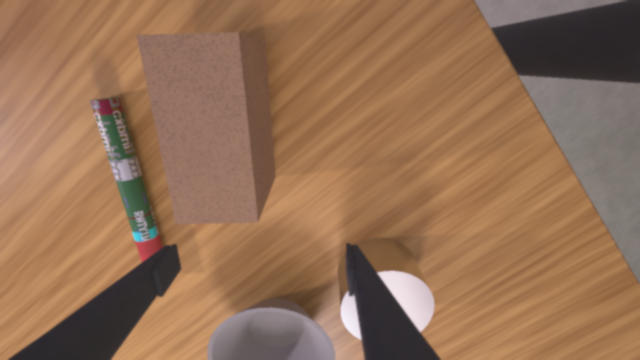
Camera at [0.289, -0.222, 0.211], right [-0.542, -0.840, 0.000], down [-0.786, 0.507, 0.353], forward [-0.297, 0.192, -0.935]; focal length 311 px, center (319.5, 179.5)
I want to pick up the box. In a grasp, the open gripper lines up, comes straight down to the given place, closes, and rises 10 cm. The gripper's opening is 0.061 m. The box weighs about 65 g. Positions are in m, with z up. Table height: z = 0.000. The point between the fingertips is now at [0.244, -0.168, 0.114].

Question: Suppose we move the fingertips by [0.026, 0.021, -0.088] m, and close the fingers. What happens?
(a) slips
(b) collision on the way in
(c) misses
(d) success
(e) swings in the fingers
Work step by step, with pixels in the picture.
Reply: Open fingertips: [185, 160] and [283, 159]
Their height above the table: 0.026 m
Way in: clear.
The fingers overlap it by 0.042 m from their tips.
Width at the pads: 0.042 m
Once gripped, the pads press on it head-on.
Weight: about 65 g
Center of mass: [224, 124], 0.023 m horizontally from the middle of where it's gripped
The pads can hold that.
Answer: d

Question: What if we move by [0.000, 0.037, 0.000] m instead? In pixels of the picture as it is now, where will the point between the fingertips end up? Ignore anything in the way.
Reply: [185, 299]

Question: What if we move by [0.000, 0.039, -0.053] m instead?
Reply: [222, 232]

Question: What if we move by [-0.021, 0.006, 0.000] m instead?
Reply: [281, 301]

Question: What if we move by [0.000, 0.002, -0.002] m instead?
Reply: [259, 255]
